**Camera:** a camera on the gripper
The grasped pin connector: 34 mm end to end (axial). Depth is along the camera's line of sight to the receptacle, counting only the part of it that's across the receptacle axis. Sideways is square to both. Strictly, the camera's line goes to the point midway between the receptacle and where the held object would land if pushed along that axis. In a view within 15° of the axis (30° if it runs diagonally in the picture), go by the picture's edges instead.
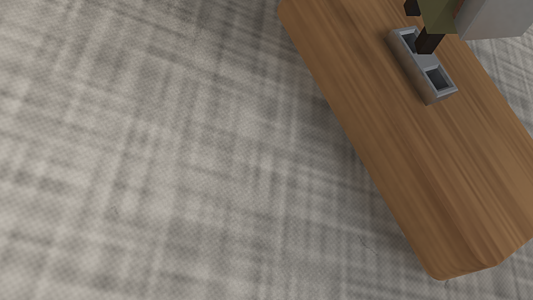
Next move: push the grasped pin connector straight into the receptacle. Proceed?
No. Swing the grasped pin connector's back end 11° down in the image and 14° away from the camera, pivoting on its leading end. Twist it 24° counterclockwise, as seen from its back end. Move the grasped pin connector 7 mm down in the image and 5 mm away from the camera. Then slide it straight in.
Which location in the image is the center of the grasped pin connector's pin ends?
(417, 29)
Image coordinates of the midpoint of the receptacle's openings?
(426, 59)
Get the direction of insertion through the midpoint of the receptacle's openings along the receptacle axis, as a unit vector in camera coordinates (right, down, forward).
[-0.41, 0.43, 0.80]
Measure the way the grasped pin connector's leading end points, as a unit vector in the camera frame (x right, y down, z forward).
[-0.12, 0.44, 0.89]
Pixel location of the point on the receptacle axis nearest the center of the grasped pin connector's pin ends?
(445, 43)
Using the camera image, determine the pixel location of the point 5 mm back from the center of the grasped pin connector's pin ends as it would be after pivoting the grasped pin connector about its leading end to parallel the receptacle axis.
(431, 15)
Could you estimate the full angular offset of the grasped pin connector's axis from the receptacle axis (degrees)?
18°
